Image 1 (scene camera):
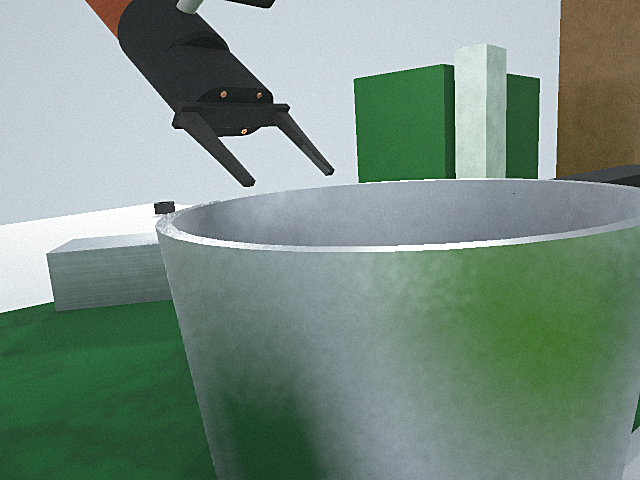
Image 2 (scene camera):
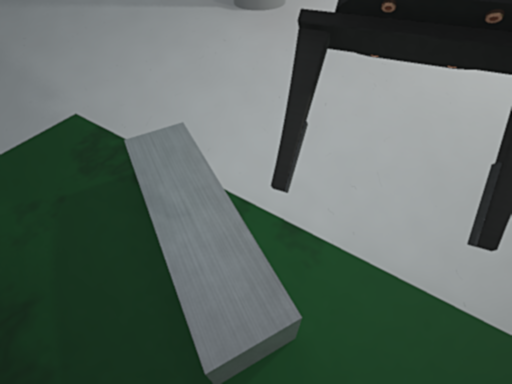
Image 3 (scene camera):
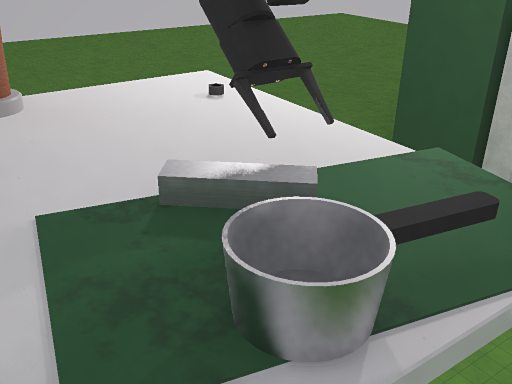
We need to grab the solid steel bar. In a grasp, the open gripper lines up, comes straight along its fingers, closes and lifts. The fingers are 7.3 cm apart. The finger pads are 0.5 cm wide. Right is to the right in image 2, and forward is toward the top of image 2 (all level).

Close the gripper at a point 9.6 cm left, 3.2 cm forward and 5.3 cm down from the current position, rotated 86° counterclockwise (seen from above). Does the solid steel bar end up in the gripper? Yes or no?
No
